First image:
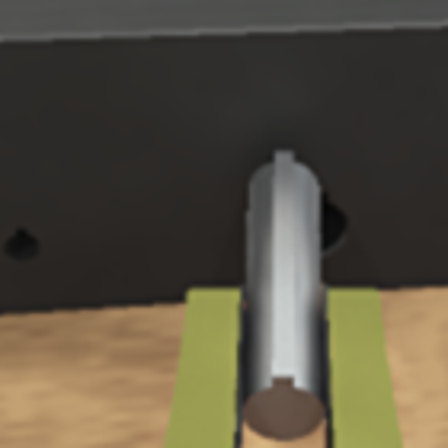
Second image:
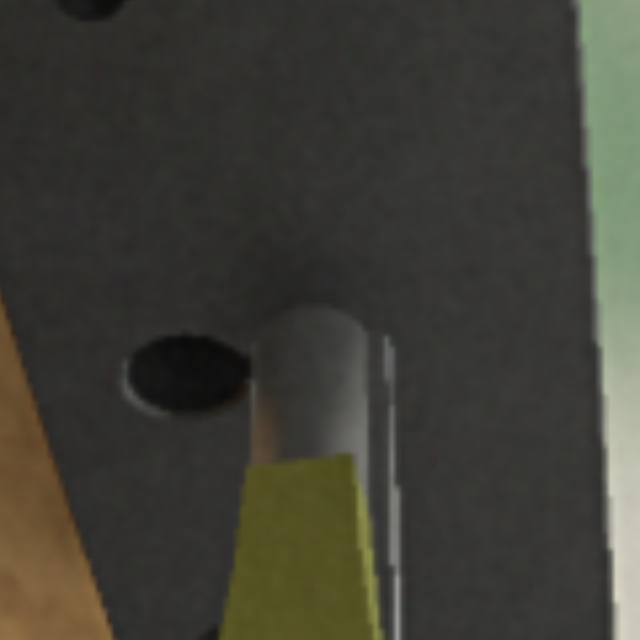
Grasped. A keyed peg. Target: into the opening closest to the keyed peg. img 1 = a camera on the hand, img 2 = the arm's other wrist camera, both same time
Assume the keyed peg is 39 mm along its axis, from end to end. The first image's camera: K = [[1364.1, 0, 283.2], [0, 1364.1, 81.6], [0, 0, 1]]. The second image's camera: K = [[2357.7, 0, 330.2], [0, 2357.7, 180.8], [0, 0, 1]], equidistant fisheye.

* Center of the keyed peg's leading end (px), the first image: (283, 187)
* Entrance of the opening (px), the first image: (312, 230)
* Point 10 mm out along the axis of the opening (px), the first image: (325, 278)
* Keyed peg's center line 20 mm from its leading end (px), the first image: (283, 293)
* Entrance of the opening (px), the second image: (186, 378)
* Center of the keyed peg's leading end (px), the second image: (312, 351)
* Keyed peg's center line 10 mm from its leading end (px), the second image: (311, 438)
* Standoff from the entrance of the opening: 4 mm
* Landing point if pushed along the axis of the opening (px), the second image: (309, 317)
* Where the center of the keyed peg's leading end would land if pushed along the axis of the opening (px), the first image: (279, 171)
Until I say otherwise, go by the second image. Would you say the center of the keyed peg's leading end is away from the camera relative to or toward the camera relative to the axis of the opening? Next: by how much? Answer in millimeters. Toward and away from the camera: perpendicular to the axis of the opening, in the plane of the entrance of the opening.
7 mm toward
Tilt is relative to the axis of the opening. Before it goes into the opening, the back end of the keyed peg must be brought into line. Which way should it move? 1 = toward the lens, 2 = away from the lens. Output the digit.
2
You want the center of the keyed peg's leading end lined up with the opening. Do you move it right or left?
Left
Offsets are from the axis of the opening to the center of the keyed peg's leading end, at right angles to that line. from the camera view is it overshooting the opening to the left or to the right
to the right
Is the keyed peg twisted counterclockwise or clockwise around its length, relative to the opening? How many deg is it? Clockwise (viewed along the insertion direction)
3 degrees counterclockwise
